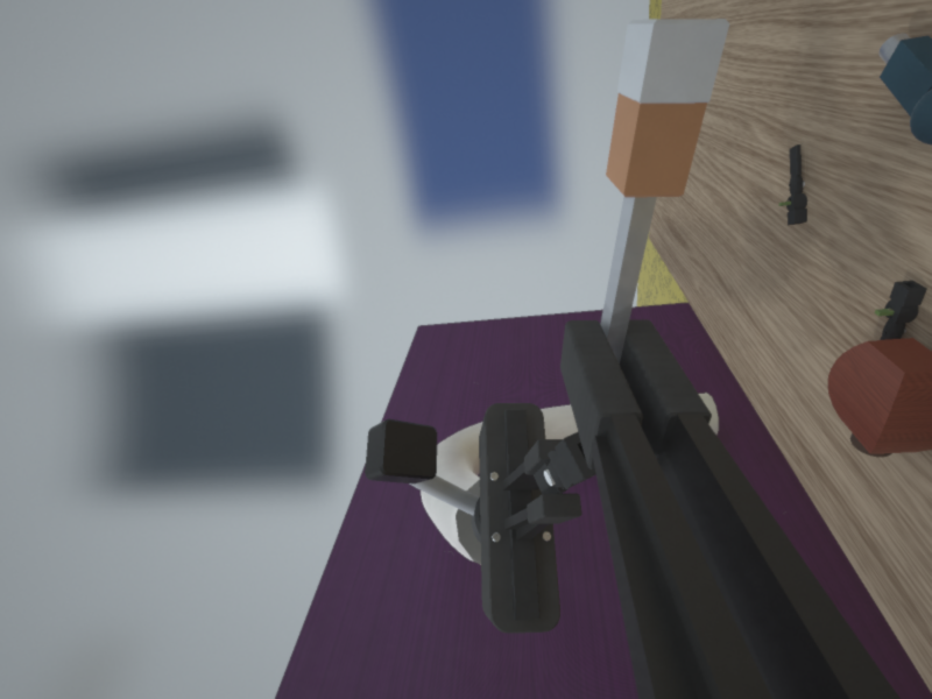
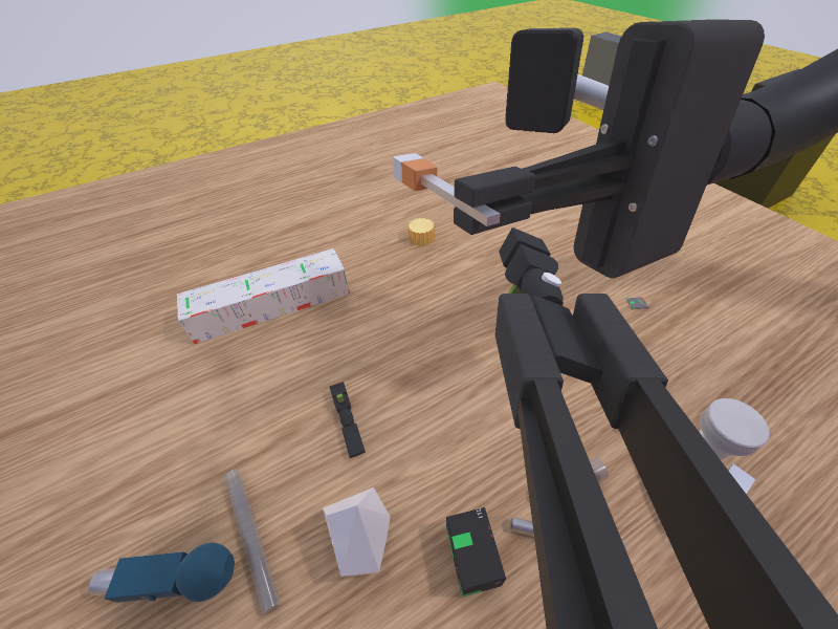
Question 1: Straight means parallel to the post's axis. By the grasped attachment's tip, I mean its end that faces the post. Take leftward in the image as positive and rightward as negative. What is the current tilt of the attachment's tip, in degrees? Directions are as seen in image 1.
-13°
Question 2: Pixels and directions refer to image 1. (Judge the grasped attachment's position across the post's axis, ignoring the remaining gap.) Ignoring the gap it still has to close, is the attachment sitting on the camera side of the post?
No
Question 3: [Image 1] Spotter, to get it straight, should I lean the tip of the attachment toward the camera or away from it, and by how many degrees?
Away from the camera, 26°
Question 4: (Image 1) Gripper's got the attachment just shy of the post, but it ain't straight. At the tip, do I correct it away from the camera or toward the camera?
Away
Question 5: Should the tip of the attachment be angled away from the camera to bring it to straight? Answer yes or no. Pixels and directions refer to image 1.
yes
